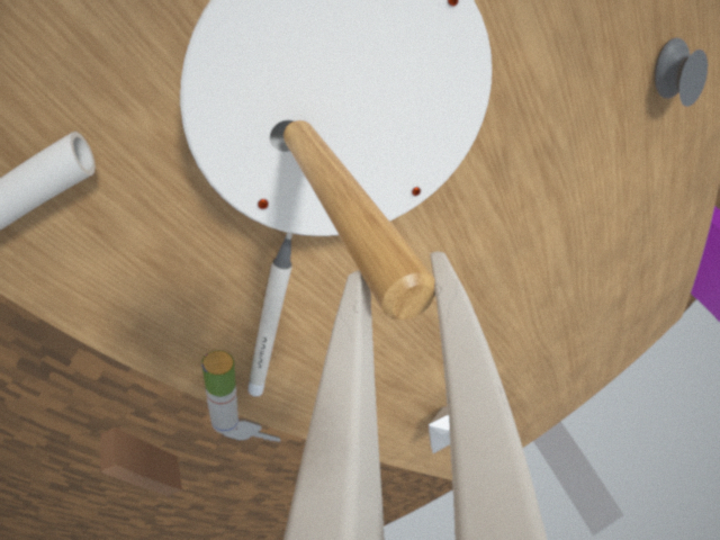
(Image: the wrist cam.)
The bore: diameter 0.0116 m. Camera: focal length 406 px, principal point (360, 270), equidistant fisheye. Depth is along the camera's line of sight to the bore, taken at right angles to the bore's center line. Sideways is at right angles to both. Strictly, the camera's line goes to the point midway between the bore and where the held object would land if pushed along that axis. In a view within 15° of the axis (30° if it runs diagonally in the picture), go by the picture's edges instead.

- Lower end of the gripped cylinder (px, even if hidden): (298, 133)
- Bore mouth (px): (286, 136)
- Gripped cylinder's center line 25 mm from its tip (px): (317, 161)
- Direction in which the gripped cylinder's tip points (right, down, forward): [-0.34, -0.59, 0.73]
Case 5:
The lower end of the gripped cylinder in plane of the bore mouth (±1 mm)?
Yes
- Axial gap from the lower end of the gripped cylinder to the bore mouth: 0.3 mm
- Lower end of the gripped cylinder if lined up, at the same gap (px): (286, 136)
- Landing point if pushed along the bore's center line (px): (298, 133)
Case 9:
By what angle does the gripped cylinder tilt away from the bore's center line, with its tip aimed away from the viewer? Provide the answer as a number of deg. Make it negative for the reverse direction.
2
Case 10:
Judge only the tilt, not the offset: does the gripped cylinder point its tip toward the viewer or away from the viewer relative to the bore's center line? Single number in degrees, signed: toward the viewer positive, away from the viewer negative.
-2
